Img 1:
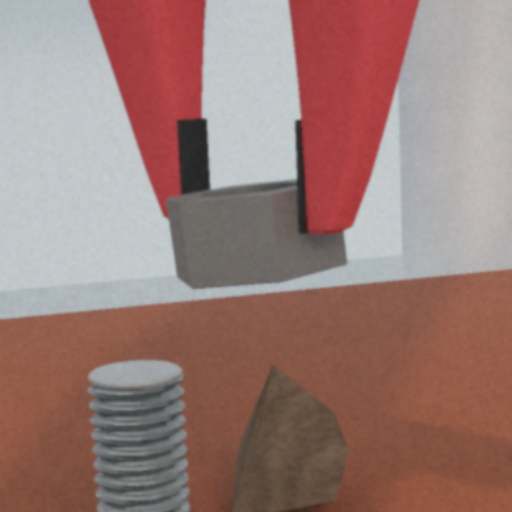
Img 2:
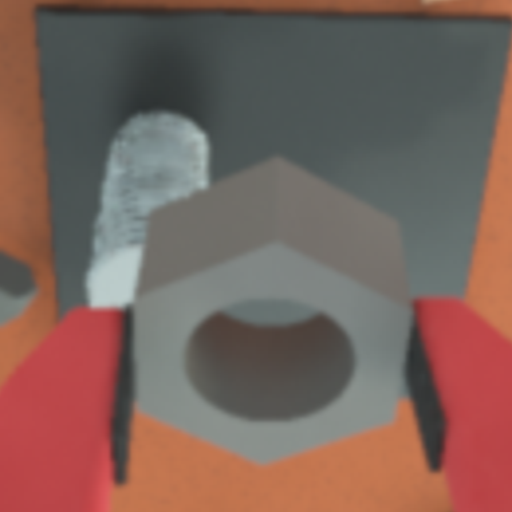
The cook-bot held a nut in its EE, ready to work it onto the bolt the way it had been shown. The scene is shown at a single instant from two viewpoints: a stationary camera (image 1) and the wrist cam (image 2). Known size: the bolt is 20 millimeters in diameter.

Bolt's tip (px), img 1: (135, 370)
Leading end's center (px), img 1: (260, 271)
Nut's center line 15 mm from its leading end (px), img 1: (251, 199)
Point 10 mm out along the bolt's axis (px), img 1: (132, 323)
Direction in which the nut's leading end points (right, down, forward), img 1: [0.12, 0.98, 0.18]
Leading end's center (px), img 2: (271, 269)
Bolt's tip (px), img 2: (148, 294)
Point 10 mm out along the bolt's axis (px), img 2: (144, 336)
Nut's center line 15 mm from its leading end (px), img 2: (269, 350)
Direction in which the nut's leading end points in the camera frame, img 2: [0.01, -0.52, 0.85]
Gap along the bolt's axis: 19.5 mm
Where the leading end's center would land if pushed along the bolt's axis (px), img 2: (263, 190)
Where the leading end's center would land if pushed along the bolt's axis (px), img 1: (264, 364)

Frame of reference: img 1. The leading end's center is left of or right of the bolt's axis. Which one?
Right

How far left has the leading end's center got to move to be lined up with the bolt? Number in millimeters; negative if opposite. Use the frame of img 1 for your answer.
+26.8

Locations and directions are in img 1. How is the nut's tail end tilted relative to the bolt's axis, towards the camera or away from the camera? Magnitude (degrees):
Away, 1°

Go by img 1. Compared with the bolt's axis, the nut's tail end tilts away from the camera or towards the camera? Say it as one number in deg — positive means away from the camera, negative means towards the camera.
+1

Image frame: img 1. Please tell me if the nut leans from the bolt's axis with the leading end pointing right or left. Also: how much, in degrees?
Right, 5°
